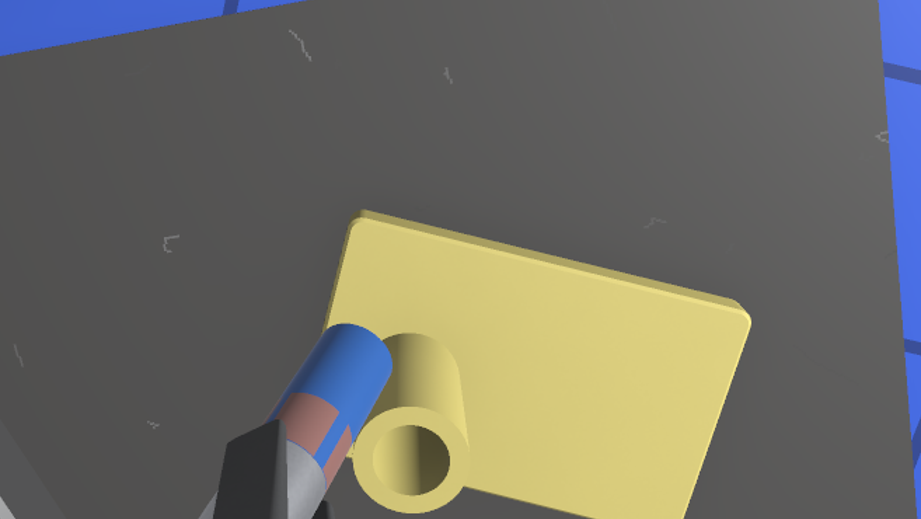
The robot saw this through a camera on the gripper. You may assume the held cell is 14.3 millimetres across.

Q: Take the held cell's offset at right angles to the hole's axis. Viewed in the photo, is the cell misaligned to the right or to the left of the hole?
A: Left
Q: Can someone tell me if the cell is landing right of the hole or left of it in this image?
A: It's landing left of it.
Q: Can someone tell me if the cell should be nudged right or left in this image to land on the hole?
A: It should be nudged right.
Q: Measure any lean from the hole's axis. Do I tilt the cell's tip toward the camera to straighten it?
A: No.
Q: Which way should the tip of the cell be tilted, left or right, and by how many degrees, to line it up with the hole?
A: Left, 18.9 degrees
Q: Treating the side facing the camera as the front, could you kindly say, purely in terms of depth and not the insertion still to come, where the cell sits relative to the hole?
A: In front of it
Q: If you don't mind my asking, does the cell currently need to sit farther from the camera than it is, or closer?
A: farther
